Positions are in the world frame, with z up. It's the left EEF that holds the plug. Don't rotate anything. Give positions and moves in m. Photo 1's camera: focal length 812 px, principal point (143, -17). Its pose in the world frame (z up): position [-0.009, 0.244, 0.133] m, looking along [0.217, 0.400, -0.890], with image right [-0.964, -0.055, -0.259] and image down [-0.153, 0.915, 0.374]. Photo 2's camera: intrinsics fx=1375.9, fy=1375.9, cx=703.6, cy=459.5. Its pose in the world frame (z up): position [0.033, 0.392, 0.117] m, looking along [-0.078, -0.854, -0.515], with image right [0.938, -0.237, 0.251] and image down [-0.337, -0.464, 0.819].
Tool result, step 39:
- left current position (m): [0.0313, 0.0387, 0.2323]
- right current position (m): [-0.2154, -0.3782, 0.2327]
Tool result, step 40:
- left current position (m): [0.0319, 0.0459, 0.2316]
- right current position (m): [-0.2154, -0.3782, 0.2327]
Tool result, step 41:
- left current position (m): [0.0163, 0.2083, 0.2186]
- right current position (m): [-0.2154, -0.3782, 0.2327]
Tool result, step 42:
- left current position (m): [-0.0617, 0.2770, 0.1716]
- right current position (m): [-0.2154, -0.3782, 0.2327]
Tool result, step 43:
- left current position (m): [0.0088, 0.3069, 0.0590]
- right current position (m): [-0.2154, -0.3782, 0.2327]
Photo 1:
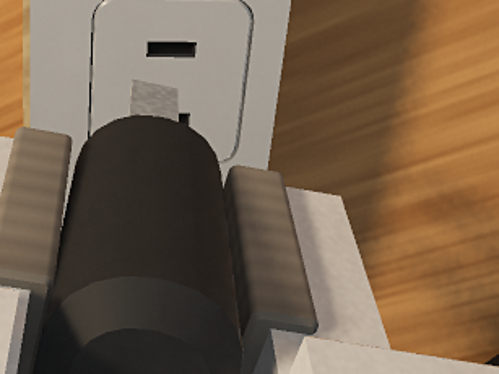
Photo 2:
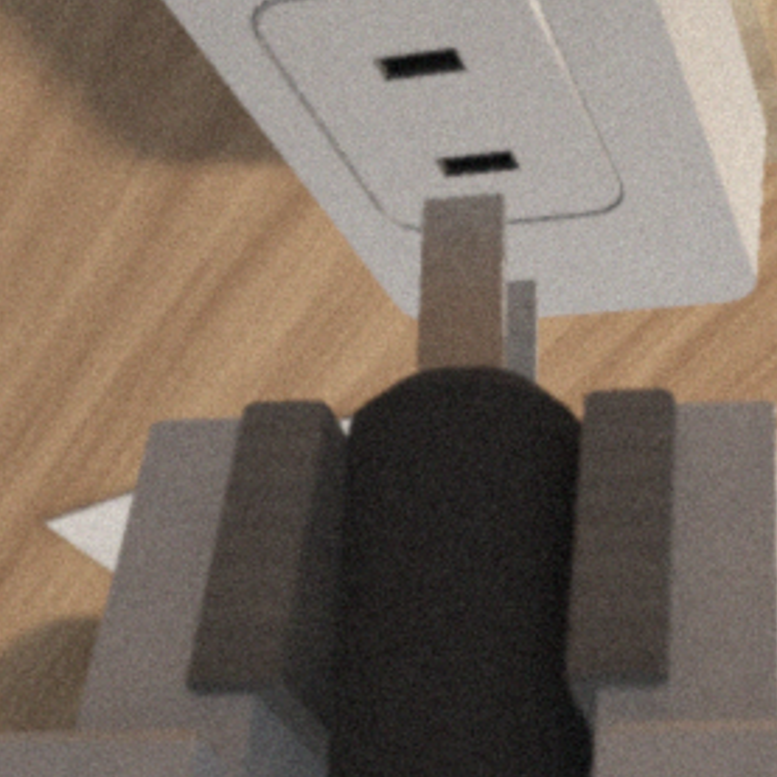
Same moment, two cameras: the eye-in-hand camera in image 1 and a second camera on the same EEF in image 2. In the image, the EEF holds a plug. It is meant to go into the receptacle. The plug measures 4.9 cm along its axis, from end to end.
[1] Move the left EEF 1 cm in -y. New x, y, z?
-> [0.0088, 0.2969, 0.0590]
